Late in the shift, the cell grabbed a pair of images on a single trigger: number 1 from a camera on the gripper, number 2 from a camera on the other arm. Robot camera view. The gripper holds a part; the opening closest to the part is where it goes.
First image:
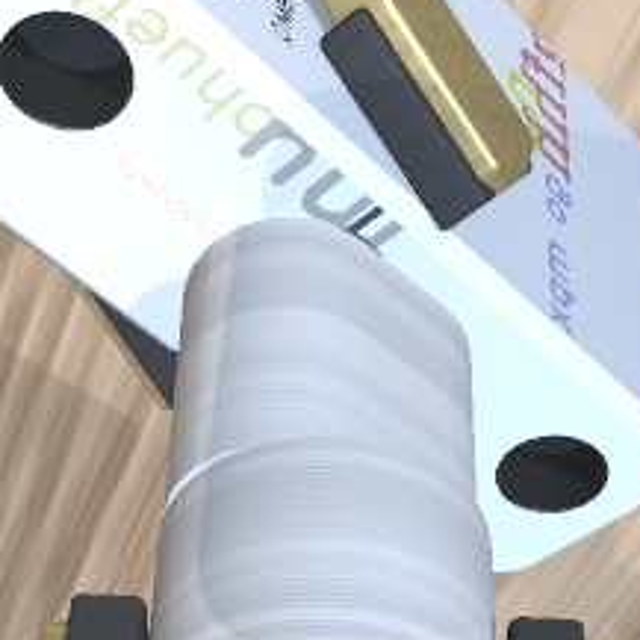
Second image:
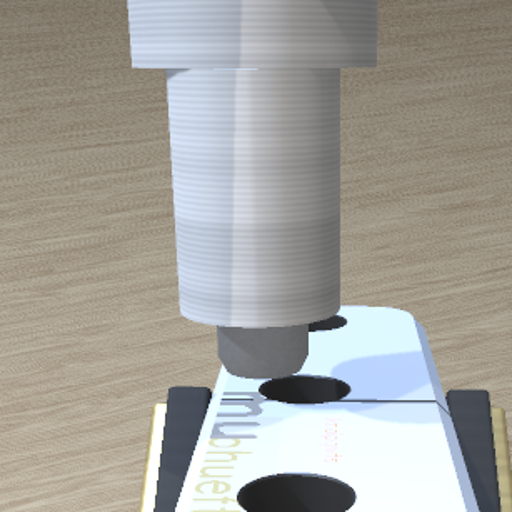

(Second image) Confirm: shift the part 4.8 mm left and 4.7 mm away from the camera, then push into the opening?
Not yet. That move goes the wrong way. Move the part 4.8 mm right and 4.7 mm away from the camera. Then push it straight in.
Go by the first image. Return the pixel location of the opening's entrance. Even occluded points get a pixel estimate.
(334, 295)
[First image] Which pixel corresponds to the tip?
(330, 266)
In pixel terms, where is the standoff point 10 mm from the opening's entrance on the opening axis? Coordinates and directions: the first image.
(329, 372)
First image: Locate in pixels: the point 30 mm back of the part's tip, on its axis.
(324, 530)
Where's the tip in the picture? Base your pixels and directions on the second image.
(263, 368)
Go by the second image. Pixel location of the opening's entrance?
(304, 388)
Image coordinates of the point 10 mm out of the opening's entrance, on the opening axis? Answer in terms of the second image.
(304, 307)
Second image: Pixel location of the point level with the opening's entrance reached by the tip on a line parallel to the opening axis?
(264, 402)
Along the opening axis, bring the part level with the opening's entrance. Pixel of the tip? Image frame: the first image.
(332, 235)
